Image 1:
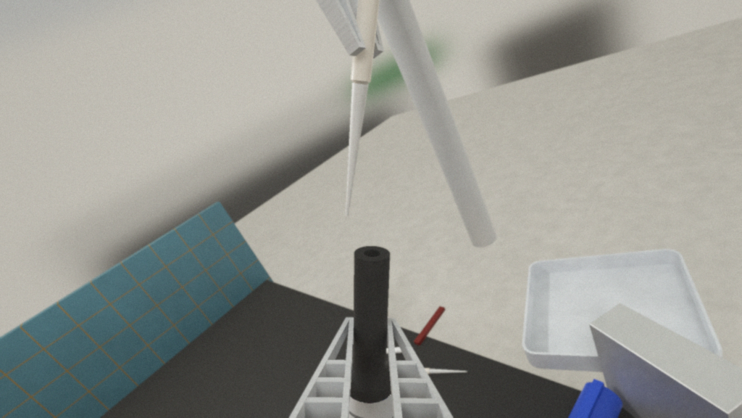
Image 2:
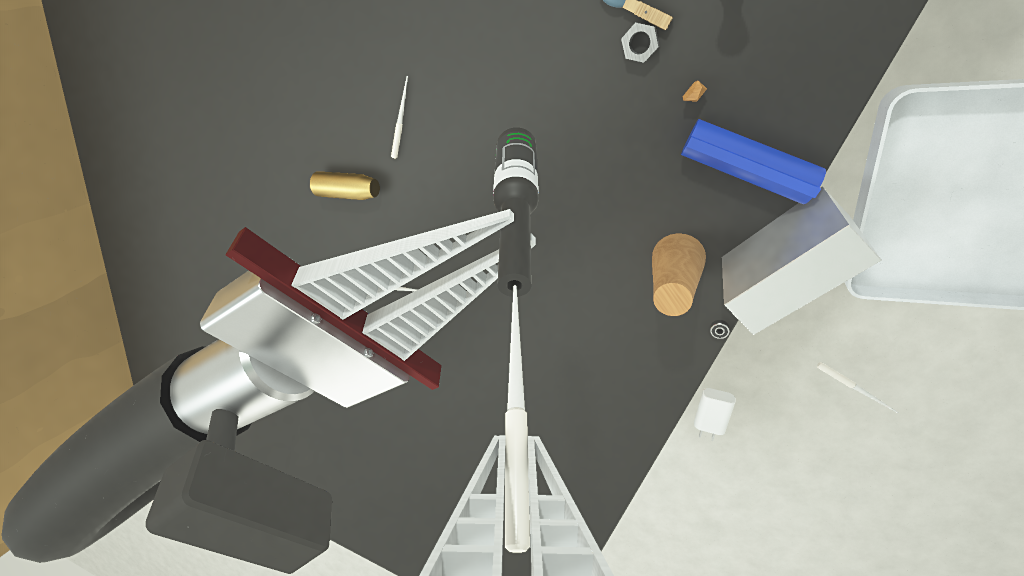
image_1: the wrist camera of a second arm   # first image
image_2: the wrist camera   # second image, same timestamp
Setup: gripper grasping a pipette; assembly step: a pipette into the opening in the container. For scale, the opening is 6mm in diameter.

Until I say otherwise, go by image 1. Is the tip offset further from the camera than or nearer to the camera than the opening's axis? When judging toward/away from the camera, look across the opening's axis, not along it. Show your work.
Image 1: tip at (346, 216), opening at (372, 253)
Image 2: tip at (515, 286), opening at (514, 285)
Let g be the gap along the axis, d the offset away from image 1's camera, and s the offset to the right in image 1
s ≈ -9.2 mm
In image 1 it looks 13.2 mm out along the axis: 0.91 g + 0.42 d + 0.02 s = 13.2
In image 2 it looks 0.2 mm across the axis (right is positive): 0.8 d + 0.6 s = 0.2
Solving: g = 11.4 mm, d = 7.2 mm
Answer: Further

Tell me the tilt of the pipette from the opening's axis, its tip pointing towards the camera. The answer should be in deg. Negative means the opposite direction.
-3

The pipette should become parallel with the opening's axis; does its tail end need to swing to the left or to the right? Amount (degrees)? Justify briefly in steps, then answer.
Tip at (346, 216)
50 mm back along its center line: (361, 70)
If it were straight, that would be at (346, 69)
The difference has a component of 15.2 px to the right
At about 3.13 px/mm, that's 15.2 / 3.13 = 4.9 mm
Its tail end leans asin(4.9 / 50) = 6° that way, so its tip points to the left
Answer: 6° left

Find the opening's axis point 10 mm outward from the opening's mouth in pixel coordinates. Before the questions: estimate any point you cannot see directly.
(372, 226)

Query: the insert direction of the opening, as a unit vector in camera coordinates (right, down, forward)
[-0.02, 0.95, 0.31]

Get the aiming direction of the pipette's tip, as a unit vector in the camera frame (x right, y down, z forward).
[-0.12, 0.93, 0.35]

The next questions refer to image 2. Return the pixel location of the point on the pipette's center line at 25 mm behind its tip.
(515, 348)

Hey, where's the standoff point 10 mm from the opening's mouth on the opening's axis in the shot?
(514, 305)

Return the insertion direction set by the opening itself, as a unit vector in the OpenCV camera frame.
[0.01, -0.73, 0.68]

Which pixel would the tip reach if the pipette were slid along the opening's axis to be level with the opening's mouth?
(515, 263)

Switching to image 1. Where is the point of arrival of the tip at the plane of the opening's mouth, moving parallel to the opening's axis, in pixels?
(346, 244)
